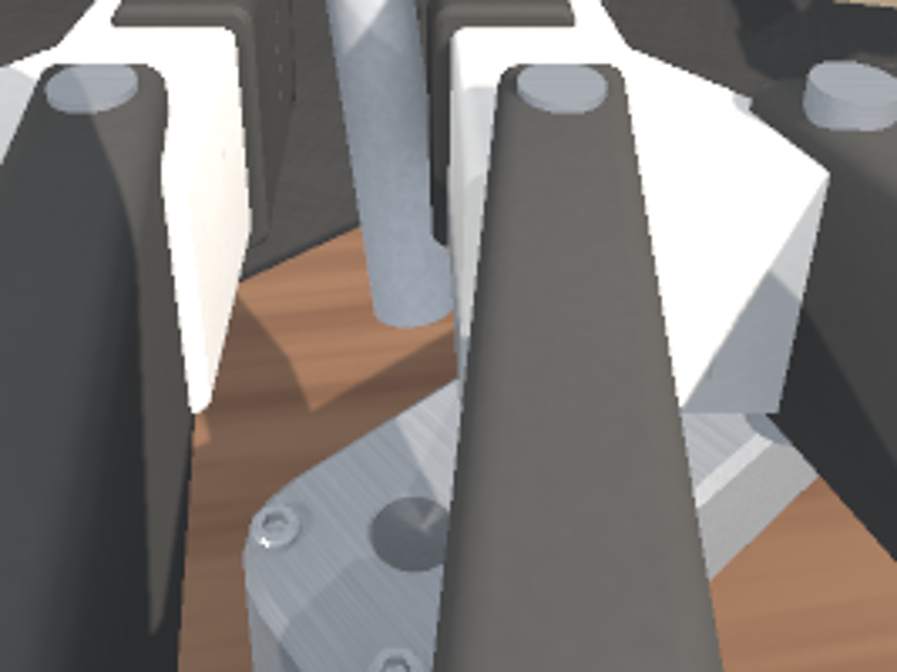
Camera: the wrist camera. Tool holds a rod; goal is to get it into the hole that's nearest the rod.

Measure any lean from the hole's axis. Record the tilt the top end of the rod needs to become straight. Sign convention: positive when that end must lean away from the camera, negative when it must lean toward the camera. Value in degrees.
-11°
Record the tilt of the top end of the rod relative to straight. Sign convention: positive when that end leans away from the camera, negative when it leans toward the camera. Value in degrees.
11°
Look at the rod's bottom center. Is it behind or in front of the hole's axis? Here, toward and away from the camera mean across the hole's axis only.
In front
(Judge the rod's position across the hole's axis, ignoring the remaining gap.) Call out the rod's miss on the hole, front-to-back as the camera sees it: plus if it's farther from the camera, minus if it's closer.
-2.7 mm
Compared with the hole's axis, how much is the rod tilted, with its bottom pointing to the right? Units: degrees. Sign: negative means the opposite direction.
8
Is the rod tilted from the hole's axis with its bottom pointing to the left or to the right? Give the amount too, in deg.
Right, 8 degrees
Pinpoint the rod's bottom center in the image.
(414, 306)
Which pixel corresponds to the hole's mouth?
(413, 530)
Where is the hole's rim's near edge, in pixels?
(413, 569)
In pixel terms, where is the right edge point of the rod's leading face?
(455, 301)
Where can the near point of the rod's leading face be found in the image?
(413, 326)
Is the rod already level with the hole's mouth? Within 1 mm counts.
No
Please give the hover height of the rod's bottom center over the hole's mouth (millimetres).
30.8 mm
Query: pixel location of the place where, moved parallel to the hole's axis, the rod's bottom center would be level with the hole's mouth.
(413, 553)
